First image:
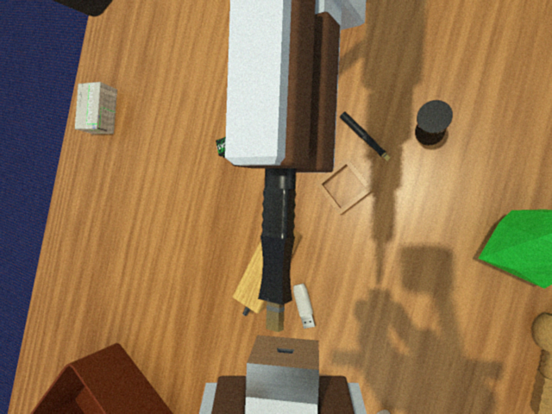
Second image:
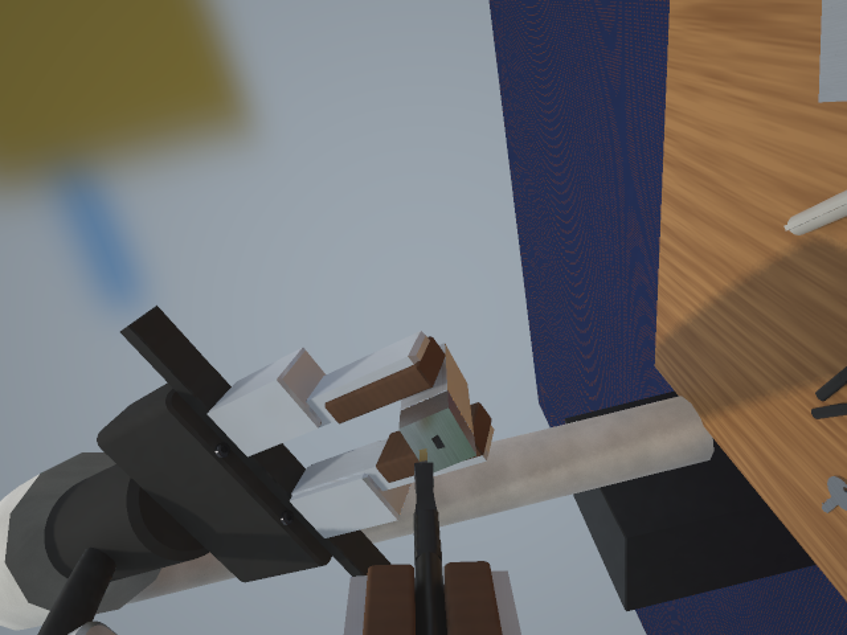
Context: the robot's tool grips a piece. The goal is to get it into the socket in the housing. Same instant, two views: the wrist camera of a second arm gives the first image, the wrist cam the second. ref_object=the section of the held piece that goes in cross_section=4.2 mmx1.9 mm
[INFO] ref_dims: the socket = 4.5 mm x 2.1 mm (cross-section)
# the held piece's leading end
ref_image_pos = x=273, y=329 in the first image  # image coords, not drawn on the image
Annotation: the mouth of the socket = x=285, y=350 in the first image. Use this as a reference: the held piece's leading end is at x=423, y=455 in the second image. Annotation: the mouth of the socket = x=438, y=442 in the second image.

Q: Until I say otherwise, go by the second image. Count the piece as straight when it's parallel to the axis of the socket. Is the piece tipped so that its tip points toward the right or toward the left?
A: Its tip points toward the left.

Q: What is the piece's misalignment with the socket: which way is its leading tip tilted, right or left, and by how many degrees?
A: Left, 2 degrees

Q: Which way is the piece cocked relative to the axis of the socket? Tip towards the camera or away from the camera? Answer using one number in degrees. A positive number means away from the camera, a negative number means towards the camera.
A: +1

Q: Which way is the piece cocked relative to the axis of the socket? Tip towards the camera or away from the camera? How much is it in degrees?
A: Away, 1°

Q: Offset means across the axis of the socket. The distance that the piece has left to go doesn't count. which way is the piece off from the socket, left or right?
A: left

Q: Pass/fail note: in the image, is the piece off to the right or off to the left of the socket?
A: Off to the left

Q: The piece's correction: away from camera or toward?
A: Away from the camera.

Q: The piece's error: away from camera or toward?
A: Toward the camera.

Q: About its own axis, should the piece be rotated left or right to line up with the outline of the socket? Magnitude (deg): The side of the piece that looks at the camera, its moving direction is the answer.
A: Left, 26°

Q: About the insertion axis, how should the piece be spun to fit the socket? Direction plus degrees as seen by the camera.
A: CCW 26°
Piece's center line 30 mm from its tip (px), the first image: x=279, y=202
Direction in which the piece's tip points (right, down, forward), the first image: [-0.04, 1.00, 0.04]
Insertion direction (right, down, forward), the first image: [-0.03, 1.00, 0.09]
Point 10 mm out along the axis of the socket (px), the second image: x=438, y=468
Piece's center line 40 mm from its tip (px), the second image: x=430, y=600
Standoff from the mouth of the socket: 6.5 mm
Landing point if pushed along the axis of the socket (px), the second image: x=423, y=438
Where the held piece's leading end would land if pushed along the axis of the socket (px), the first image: x=273, y=355
